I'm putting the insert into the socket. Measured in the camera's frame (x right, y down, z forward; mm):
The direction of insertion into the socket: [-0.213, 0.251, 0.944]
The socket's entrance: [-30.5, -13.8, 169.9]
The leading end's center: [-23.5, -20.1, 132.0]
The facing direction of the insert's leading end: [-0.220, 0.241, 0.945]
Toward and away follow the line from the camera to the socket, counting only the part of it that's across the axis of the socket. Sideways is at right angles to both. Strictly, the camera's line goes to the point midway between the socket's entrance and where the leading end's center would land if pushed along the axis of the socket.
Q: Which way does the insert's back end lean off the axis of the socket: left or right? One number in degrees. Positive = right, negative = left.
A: 0

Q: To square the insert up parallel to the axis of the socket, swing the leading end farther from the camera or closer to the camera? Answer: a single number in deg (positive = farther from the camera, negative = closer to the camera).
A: -1

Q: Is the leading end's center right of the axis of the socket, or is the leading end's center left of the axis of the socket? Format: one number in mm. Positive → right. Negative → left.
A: -1.1

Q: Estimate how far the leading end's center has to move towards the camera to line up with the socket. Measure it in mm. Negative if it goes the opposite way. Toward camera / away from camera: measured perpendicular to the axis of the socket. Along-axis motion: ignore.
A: -3.7
